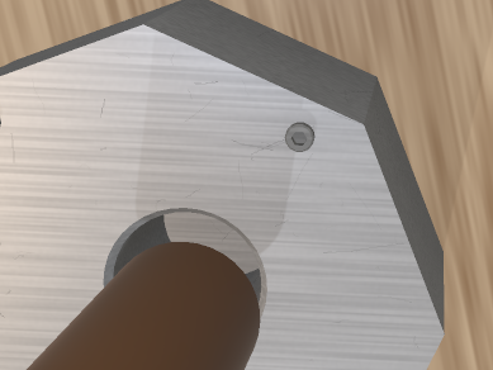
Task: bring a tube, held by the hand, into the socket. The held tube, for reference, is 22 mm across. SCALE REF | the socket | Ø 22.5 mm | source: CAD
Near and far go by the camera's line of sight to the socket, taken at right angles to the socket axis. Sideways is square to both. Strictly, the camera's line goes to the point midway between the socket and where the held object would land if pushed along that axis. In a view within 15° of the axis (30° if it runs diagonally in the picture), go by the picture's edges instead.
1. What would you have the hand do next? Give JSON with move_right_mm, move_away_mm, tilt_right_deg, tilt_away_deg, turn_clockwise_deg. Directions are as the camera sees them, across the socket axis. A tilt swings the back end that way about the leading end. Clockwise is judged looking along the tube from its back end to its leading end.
{"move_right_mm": -2.0, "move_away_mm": 0.2, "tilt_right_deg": 3, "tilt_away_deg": 3, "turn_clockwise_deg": 0}
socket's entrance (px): (185,286)
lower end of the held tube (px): (182,317)
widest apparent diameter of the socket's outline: 150 px
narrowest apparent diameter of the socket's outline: 138 px
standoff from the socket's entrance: 8.0 mm
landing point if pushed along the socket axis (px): (197,291)
